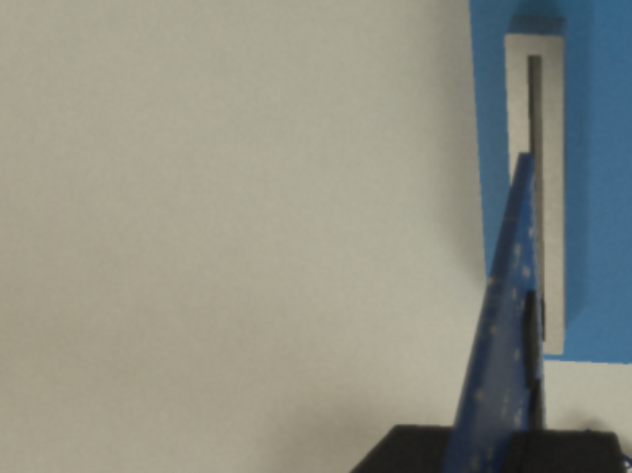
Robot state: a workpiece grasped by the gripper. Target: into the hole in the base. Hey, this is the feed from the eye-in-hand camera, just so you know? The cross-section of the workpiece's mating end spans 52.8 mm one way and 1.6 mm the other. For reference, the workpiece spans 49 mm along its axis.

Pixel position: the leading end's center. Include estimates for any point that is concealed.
[535, 323]
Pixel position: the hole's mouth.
[537, 213]
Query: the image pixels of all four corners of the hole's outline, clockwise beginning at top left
[527, 56], [541, 57], [545, 340], [533, 339]
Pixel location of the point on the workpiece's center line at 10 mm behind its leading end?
[526, 380]
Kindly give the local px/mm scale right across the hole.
6.6
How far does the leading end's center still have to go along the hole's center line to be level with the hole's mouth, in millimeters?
23.8 mm
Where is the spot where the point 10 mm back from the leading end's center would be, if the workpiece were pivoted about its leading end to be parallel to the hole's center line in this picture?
[526, 380]
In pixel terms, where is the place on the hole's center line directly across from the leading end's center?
[516, 322]
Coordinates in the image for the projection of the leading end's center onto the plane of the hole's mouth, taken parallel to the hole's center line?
[553, 214]
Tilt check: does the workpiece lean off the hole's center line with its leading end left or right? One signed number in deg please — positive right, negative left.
0
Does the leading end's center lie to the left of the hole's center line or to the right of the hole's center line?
right
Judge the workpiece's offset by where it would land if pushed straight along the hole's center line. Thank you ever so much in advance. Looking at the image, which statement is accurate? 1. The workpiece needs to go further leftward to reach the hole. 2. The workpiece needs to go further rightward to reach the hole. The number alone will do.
1
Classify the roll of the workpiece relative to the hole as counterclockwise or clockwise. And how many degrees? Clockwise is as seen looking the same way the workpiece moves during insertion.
counterclockwise, 1°
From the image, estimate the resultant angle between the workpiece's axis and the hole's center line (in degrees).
0°
